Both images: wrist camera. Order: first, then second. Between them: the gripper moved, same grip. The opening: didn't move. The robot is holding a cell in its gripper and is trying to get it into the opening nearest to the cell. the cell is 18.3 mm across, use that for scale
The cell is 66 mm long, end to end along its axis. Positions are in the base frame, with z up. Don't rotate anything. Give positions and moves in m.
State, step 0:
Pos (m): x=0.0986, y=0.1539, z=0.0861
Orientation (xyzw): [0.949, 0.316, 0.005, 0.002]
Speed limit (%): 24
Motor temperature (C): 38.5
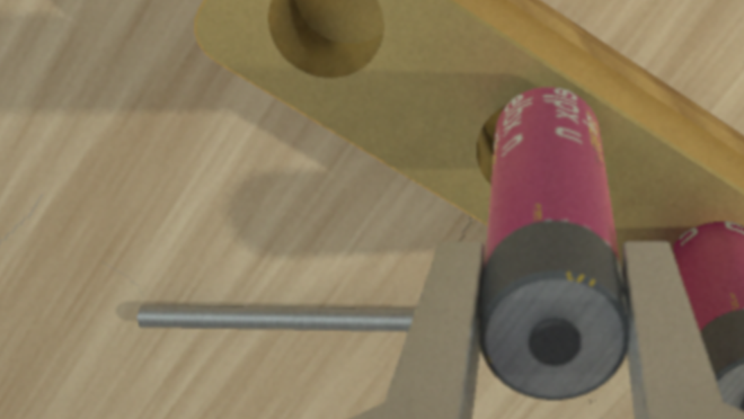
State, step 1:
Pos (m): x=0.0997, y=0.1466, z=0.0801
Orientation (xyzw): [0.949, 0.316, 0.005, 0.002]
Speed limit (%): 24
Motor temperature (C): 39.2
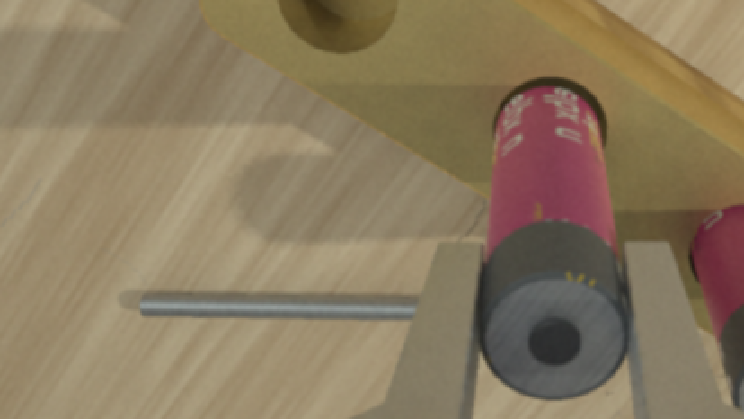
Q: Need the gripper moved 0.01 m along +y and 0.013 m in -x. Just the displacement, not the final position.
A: x=-0.0130, y=0.0100, z=0.0000
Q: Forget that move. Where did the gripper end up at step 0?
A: x=0.0986, y=0.1539, z=0.0861
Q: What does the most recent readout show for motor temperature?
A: 39.2 C
